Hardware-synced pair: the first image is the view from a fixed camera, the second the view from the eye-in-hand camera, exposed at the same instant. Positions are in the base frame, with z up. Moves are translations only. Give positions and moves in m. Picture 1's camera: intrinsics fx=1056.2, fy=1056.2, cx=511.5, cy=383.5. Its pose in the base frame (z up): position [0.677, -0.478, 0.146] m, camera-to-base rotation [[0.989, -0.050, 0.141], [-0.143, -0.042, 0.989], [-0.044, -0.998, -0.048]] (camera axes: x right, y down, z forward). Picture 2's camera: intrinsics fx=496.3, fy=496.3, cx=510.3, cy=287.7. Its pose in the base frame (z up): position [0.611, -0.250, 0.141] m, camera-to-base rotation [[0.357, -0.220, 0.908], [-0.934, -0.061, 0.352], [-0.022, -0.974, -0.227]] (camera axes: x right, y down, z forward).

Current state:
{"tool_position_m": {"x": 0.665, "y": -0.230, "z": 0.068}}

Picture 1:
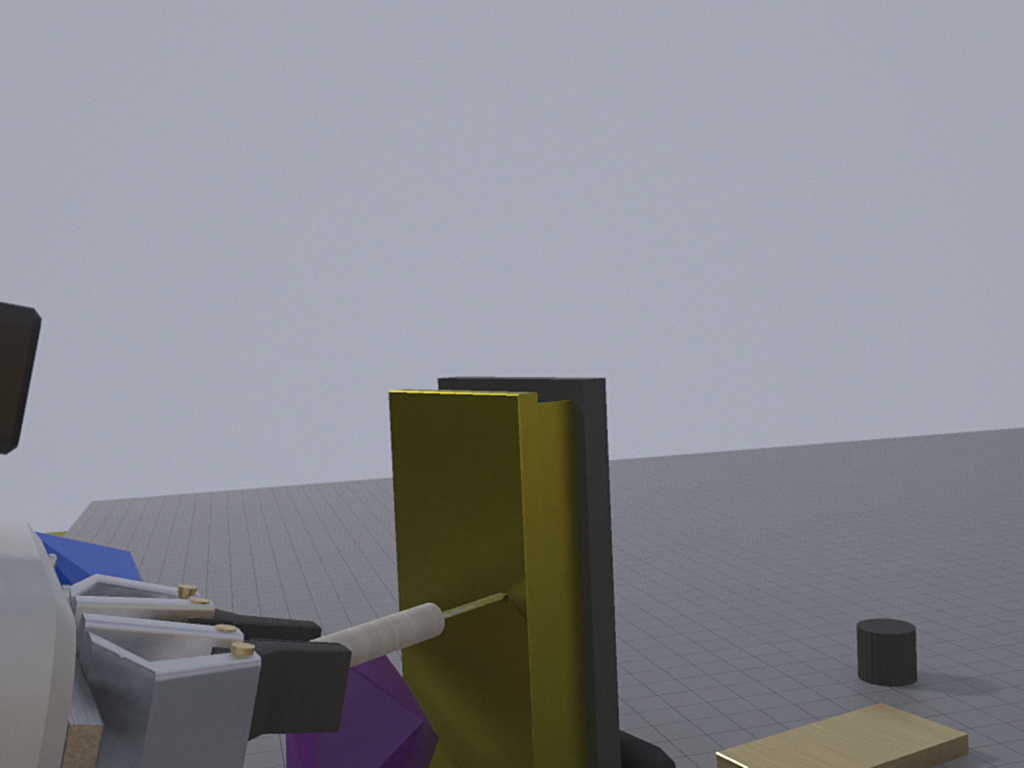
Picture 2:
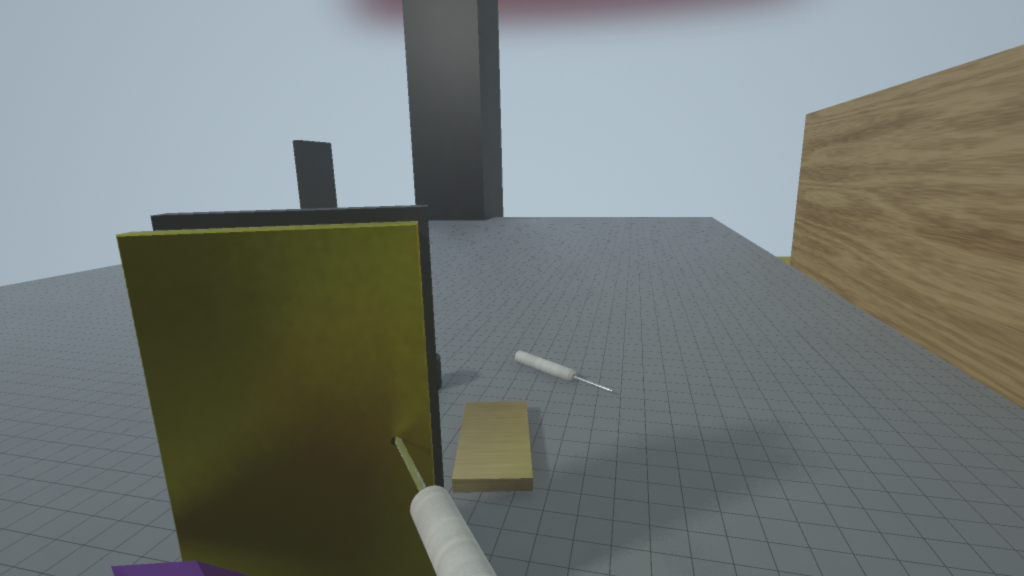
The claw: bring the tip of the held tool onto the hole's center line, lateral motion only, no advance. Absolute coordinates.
{"x": 0.665, "y": -0.230, "z": 0.067}
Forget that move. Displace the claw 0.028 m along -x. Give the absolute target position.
{"x": 0.637, "y": -0.230, "z": 0.068}
